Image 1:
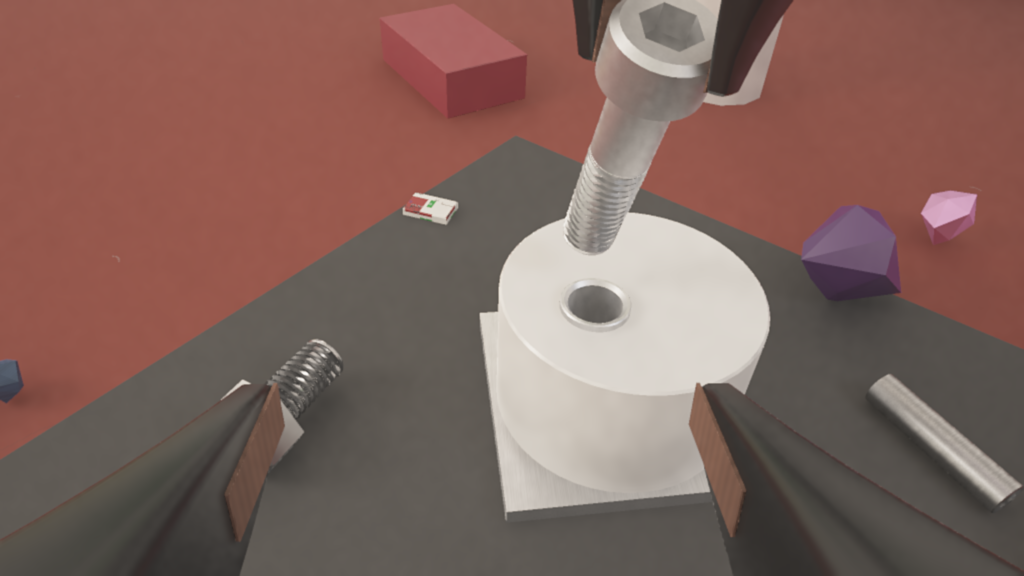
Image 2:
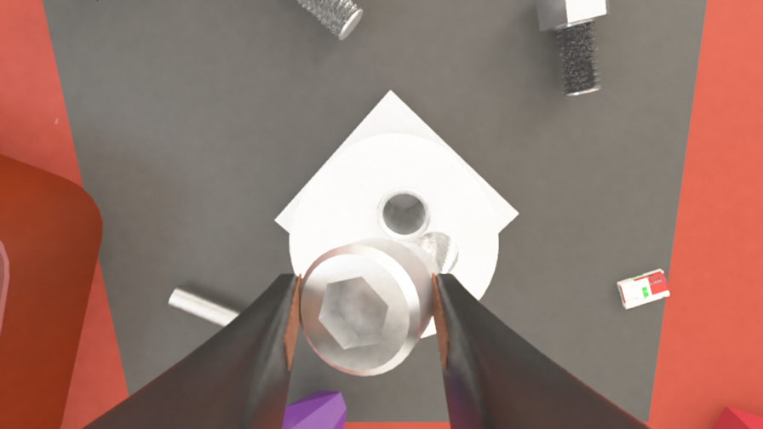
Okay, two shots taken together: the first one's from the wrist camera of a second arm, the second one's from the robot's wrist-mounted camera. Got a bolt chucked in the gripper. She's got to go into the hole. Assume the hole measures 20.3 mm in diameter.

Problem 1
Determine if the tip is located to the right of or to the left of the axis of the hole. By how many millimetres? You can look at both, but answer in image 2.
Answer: Right, 12.4 mm
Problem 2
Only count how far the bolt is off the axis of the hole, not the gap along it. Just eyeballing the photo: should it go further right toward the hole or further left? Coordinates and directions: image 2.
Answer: It should go further left.
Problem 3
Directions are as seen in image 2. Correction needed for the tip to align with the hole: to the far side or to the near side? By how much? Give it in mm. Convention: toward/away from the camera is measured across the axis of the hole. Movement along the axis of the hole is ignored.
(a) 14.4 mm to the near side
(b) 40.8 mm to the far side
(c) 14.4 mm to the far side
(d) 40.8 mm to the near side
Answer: a
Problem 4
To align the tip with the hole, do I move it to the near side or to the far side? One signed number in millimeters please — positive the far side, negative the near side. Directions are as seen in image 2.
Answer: -14.4
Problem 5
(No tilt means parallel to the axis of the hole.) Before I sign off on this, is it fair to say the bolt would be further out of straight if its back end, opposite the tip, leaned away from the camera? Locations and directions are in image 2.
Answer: No
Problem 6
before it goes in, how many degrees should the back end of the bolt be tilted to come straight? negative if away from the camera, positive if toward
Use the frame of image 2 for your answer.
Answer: -13°
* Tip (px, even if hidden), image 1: x=588, y=234
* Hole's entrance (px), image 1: x=595, y=300
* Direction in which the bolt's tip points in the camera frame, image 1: [-0.13, 0.48, 0.87]
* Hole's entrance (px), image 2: x=404, y=215
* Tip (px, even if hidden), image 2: x=436, y=252
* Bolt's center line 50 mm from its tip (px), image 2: x=405, y=275
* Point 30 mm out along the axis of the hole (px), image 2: x=404, y=234
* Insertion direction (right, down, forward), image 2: [0.05, -0.26, 0.97]
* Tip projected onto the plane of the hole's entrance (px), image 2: x=434, y=241
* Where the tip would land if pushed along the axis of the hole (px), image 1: x=583, y=267
